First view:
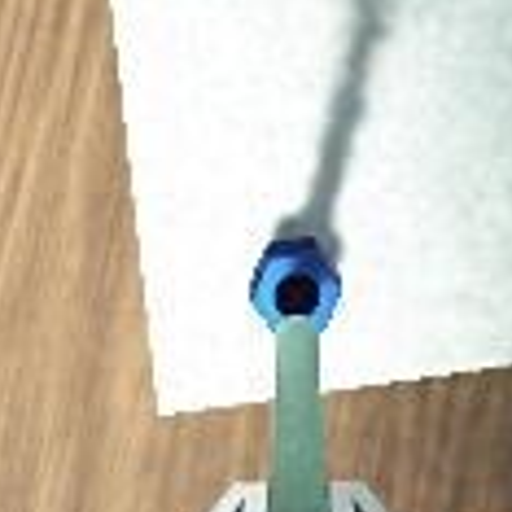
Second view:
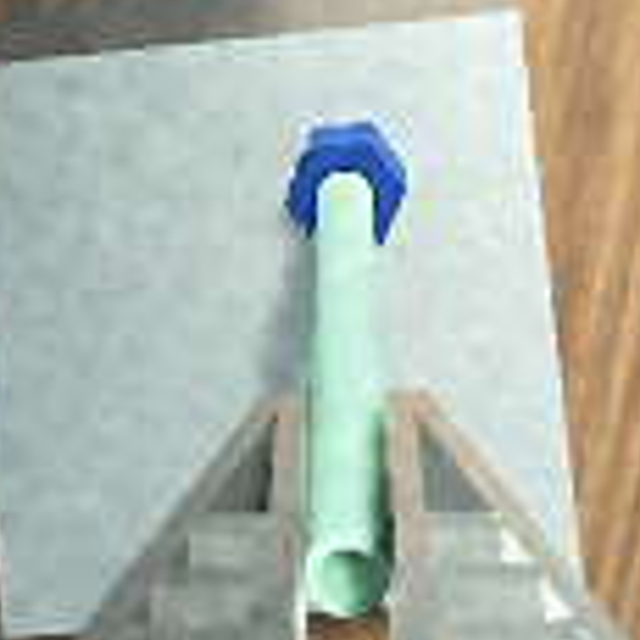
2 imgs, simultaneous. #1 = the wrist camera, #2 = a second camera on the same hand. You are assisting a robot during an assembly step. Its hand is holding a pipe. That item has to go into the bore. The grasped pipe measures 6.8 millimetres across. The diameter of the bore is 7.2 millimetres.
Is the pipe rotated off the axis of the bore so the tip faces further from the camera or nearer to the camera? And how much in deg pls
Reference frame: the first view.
1.0° further

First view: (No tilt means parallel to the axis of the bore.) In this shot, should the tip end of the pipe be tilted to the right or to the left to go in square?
It should be tilted to the left.

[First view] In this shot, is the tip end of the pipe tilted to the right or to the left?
It's tilted to the right.

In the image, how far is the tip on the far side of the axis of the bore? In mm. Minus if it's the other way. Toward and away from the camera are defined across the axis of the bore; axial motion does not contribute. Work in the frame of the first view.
3.0
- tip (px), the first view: [297, 336]
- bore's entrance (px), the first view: [296, 296]
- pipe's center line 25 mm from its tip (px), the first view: [297, 401]
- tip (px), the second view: [344, 199]
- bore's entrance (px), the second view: [344, 198]
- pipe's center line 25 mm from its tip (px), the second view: [345, 281]
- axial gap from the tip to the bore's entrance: 9.1 mm
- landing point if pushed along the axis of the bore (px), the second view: [348, 174]
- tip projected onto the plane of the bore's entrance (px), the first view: [293, 315]

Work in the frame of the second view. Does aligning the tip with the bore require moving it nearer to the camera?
no

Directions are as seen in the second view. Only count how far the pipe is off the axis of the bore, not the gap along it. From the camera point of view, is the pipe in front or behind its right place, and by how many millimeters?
In front, 3.2 mm
